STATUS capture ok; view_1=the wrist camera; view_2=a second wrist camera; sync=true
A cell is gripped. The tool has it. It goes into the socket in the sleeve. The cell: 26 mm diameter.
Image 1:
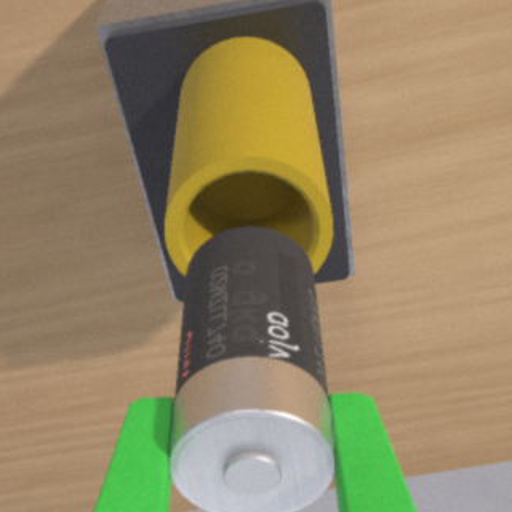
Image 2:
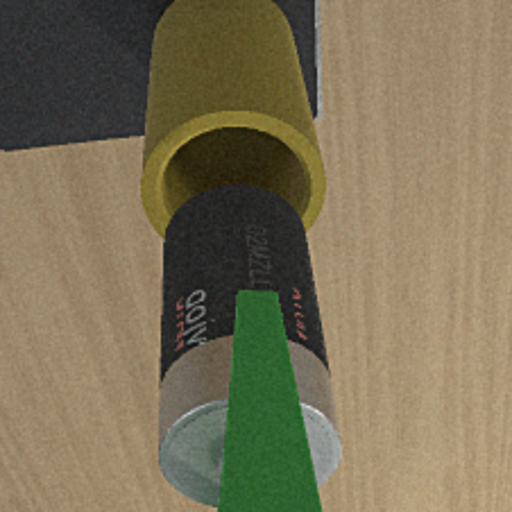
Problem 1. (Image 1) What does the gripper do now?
It's lined up and straight, so slide it straight in.
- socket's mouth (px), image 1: x=248, y=234
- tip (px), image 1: x=249, y=280
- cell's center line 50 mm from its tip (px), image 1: x=252, y=470
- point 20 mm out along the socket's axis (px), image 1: x=250, y=288
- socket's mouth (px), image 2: x=233, y=191
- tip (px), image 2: x=235, y=242
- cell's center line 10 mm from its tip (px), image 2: x=237, y=277
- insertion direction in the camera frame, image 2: [-0.04, -0.70, 0.71]
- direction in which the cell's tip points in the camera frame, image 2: [-0.04, -0.69, 0.72]
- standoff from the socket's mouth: 16.6 mm
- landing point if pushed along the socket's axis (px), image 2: x=231, y=191
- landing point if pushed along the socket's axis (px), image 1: x=248, y=235
